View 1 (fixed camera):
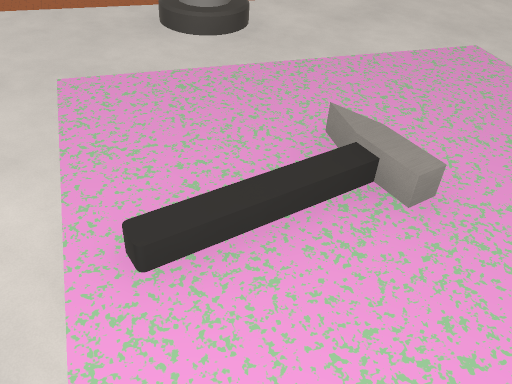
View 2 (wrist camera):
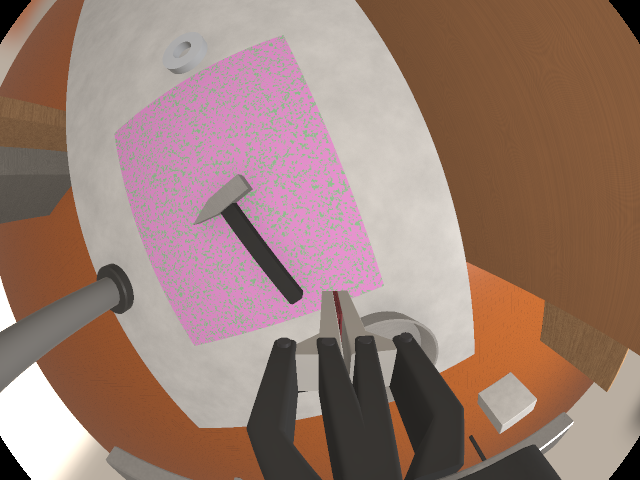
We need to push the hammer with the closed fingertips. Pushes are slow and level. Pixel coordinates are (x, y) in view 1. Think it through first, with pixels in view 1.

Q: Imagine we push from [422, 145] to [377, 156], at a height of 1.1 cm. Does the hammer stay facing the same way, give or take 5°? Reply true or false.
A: Center of mass: [372, 159]
Looking along the push, its line passes 0.1 cm right of the center of mass.
That leaves almost no lever to turn it.
Answer: true
